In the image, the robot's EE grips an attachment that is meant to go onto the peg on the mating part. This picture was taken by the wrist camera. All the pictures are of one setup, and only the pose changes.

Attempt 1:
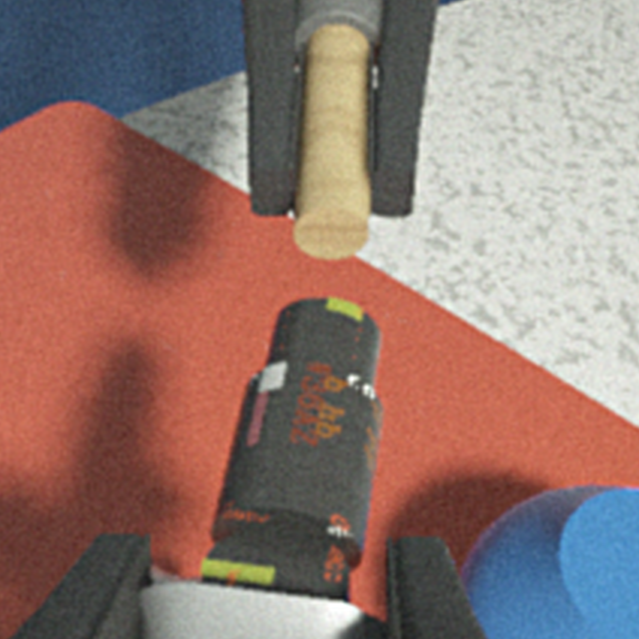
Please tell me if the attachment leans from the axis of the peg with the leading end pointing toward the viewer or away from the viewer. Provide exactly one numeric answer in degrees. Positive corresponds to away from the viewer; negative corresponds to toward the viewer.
2
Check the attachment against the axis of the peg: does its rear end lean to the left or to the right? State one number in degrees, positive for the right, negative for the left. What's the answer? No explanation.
-8
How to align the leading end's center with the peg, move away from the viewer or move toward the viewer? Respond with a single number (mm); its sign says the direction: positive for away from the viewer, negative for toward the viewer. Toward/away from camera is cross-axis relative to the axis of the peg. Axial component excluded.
2.2
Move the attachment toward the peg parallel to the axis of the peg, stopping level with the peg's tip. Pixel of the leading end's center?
[330, 225]

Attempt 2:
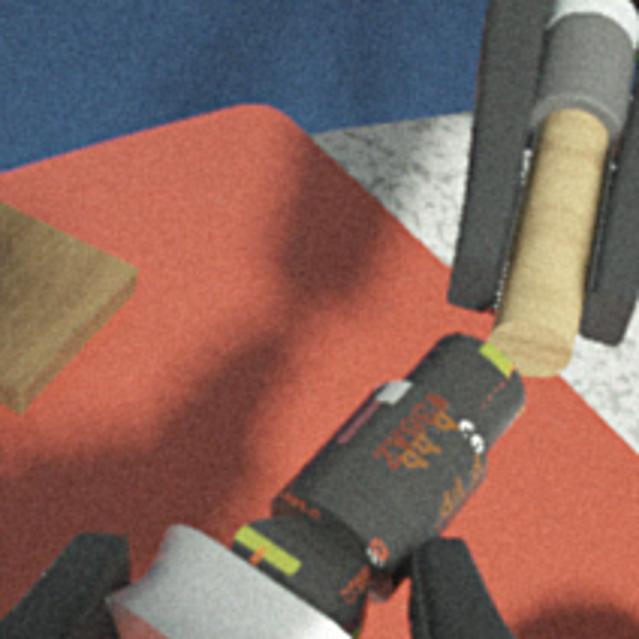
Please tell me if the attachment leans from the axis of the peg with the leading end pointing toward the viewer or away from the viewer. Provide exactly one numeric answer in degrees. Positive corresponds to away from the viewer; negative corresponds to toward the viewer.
1
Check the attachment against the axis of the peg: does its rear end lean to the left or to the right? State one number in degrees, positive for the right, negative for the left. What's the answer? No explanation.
-21
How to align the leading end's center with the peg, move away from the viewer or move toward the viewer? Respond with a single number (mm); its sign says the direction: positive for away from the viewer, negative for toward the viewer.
-5.4
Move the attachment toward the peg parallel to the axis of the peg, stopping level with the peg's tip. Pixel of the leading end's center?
[483, 359]

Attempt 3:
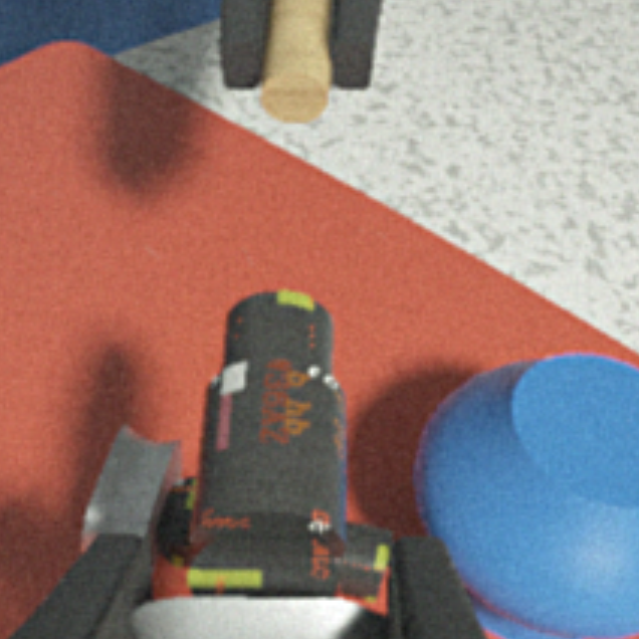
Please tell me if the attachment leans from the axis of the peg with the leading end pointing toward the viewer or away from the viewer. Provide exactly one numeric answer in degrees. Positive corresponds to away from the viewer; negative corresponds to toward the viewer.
0
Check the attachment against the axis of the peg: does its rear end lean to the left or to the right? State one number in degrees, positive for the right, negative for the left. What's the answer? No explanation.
0
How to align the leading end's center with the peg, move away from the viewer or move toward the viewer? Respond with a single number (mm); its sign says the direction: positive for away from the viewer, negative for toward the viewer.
0.0
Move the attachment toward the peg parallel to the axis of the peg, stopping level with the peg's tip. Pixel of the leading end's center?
[294, 98]

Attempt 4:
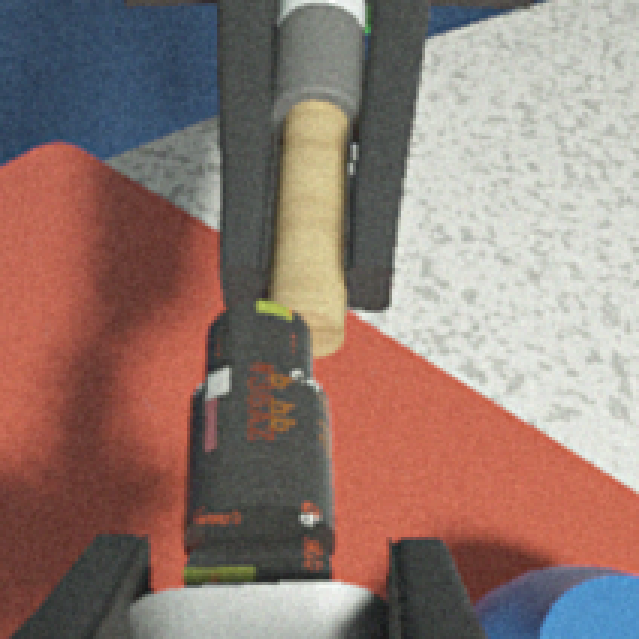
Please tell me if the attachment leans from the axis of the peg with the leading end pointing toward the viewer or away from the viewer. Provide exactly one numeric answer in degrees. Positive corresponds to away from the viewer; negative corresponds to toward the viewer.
5
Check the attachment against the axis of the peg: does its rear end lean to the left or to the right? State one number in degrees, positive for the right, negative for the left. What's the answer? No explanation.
3
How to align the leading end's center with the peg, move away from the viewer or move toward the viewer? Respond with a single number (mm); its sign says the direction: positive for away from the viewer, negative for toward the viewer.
6.4
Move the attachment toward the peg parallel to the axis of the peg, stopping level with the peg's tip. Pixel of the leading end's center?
[261, 310]

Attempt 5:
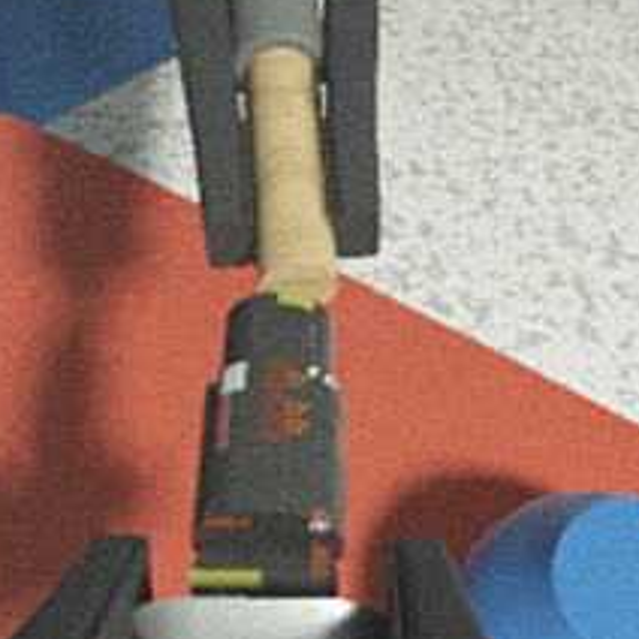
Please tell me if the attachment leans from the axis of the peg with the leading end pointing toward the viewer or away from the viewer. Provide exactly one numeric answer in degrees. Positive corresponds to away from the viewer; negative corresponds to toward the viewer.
3
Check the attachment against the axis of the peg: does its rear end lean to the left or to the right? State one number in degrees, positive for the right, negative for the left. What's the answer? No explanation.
-6
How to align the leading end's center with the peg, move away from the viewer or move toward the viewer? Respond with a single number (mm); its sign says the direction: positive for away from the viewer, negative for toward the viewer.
2.9
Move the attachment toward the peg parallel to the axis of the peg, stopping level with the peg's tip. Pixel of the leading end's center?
[276, 279]

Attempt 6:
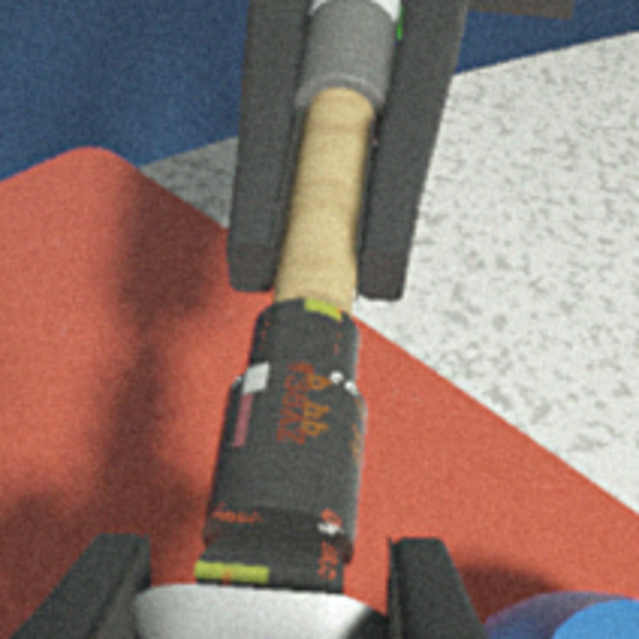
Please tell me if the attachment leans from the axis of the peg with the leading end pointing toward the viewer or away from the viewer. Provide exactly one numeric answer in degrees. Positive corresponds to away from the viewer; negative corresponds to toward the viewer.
0
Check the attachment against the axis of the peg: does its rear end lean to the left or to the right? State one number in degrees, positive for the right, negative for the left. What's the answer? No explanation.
0
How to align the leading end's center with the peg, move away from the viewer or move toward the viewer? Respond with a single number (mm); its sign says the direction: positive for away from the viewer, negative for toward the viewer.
-0.1
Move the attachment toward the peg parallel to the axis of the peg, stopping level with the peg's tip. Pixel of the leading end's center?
[308, 317]
